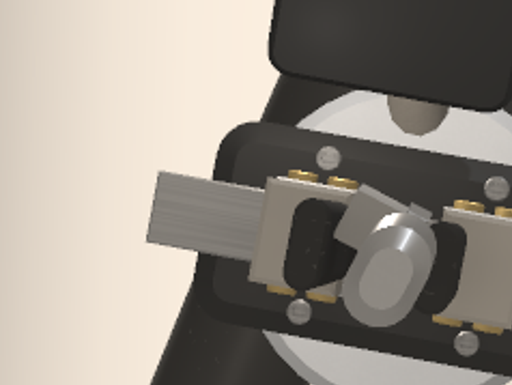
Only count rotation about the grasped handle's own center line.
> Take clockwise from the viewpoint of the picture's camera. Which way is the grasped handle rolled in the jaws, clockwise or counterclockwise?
clockwise
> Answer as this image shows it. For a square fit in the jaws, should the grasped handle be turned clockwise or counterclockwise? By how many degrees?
18° counterclockwise
